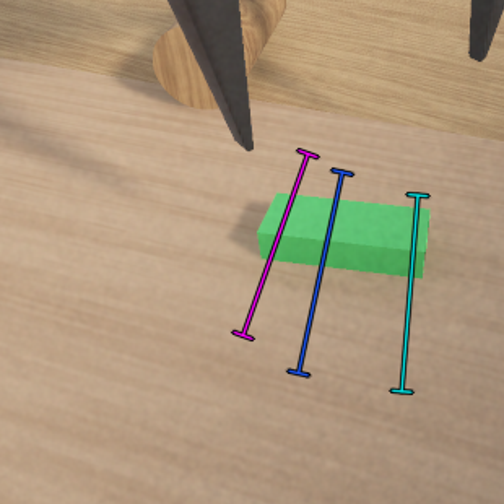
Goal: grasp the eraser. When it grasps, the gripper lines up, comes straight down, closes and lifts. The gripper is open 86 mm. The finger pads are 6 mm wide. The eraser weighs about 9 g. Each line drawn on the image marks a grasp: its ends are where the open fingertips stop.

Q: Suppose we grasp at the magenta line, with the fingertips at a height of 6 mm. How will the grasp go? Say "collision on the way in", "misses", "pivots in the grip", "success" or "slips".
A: success
